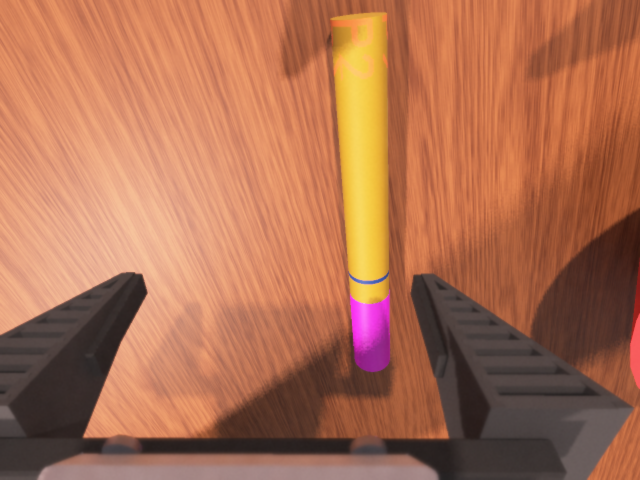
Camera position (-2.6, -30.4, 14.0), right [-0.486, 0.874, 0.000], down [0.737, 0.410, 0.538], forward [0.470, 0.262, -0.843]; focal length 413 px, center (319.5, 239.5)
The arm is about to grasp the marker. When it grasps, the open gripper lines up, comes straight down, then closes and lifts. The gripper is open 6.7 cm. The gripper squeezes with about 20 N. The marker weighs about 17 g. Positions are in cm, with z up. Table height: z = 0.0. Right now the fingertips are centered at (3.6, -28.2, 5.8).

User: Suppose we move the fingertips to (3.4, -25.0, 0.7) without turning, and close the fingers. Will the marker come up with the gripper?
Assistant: Yes.
